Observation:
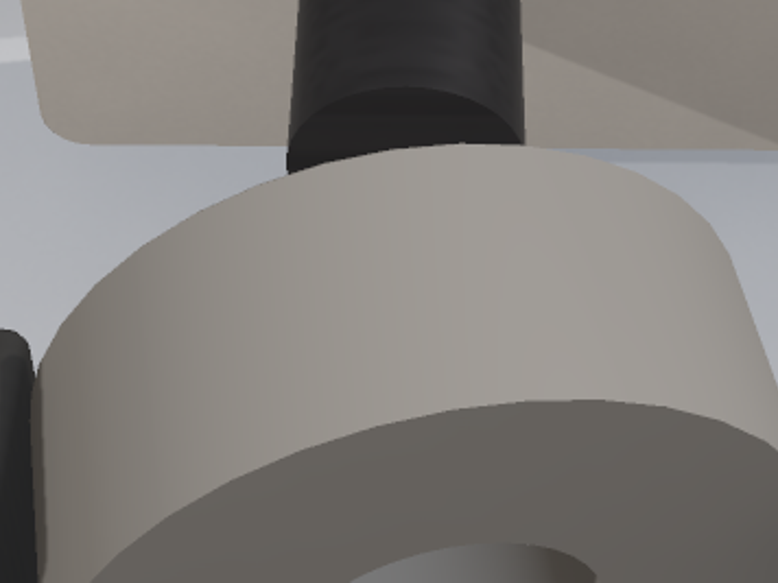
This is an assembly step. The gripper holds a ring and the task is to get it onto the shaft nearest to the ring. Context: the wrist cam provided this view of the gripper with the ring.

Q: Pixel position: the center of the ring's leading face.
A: [393, 376]
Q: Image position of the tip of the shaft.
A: [406, 166]
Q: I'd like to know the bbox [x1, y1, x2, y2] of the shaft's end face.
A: [286, 87, 525, 240]
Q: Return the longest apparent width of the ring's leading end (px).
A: 717
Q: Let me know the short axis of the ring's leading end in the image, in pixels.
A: 405
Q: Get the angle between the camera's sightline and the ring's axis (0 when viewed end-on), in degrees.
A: 57
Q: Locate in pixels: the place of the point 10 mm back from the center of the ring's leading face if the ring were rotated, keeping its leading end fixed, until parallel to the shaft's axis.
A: [389, 519]
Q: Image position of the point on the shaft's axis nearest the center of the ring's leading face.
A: [401, 366]
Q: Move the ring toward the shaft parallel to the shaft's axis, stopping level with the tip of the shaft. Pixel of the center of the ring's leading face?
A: [398, 177]
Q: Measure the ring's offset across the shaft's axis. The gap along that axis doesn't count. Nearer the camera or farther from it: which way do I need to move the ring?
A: Nearer the camera.
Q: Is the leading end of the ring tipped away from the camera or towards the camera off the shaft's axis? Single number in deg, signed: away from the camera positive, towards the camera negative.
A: 0
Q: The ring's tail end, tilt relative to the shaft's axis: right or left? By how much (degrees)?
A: 11° right
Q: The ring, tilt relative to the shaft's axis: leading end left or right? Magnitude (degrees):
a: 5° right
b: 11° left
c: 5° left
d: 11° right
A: b
